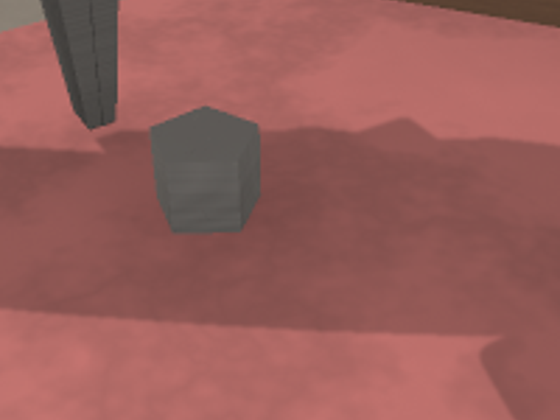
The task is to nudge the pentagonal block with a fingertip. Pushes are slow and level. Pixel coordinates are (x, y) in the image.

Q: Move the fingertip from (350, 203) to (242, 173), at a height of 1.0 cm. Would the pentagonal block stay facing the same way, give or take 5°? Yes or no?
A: No

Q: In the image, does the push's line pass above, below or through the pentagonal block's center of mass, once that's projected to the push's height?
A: Above it

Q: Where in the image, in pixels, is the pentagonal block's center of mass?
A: (205, 171)
